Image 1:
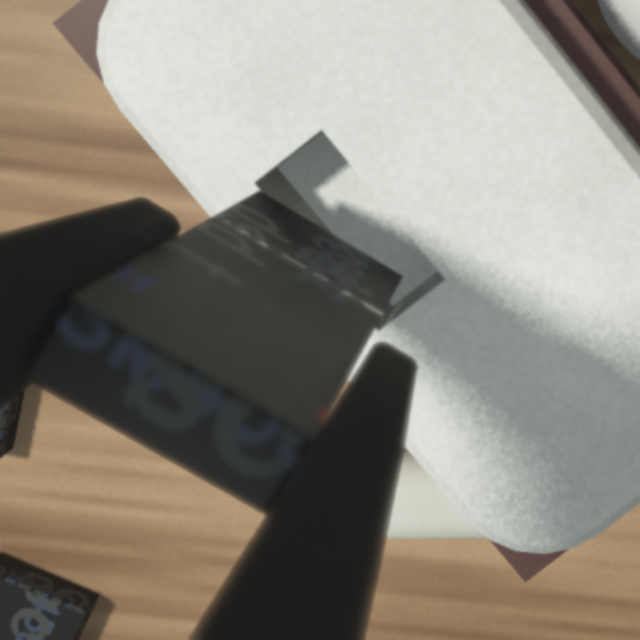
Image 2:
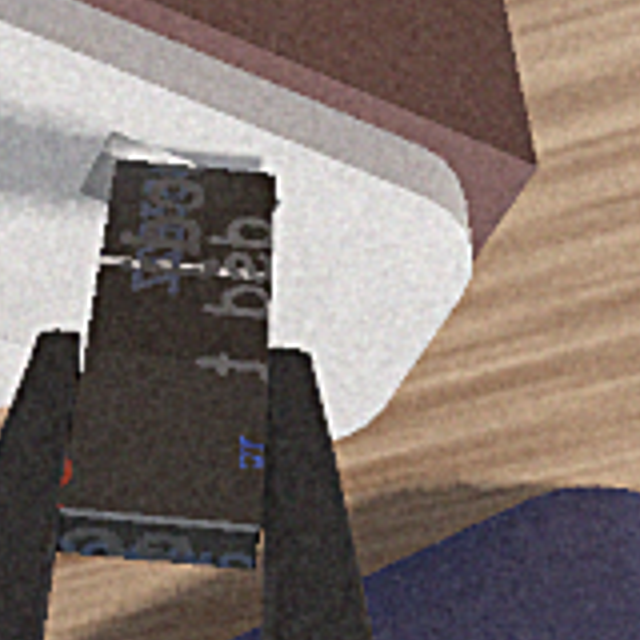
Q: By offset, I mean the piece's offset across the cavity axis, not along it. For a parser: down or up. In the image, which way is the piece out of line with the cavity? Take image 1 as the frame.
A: down
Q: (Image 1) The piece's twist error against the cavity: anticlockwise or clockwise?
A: The twist error is anticlockwise.
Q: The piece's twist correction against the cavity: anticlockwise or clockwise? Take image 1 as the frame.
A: The twist correction is clockwise.
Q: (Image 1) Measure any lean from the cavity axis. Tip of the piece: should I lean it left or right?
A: Right.
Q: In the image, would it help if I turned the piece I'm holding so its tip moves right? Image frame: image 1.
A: Yes
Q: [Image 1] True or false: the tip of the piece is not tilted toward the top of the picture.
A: True
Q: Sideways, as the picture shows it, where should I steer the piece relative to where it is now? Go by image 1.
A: Further right
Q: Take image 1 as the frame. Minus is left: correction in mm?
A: 3 mm
